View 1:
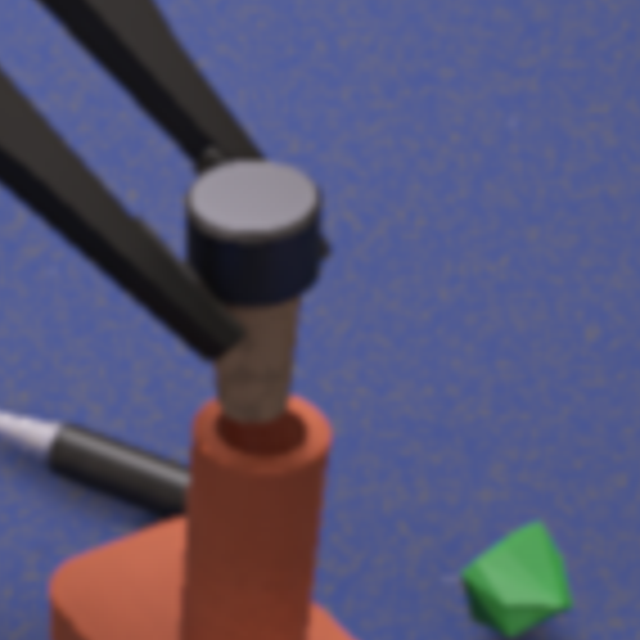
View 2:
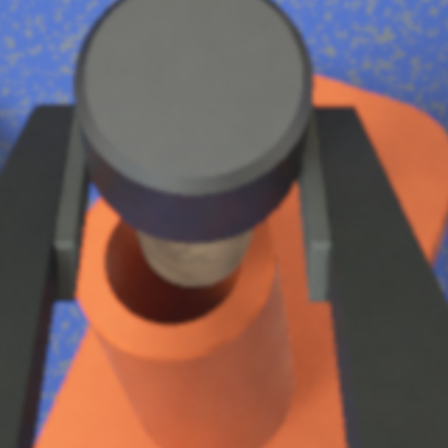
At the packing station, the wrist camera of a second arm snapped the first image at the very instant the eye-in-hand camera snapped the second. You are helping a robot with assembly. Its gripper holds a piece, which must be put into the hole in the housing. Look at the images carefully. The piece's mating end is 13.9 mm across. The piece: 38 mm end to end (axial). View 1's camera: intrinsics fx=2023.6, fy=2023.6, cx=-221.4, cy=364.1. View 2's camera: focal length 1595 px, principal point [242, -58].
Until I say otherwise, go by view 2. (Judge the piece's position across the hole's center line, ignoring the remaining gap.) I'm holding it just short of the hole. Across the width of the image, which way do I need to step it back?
To the left.
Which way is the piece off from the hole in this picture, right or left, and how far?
Right, 2.9 mm
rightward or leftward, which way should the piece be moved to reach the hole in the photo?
leftward
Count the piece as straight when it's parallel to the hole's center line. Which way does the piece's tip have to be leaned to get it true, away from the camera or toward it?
Toward
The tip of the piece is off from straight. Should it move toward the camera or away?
toward
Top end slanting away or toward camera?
toward
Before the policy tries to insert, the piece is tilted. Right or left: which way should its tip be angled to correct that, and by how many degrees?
Right, 5 degrees
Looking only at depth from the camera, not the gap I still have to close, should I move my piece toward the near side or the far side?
Toward the far side.
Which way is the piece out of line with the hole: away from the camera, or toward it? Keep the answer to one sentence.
It is out of line toward the camera.
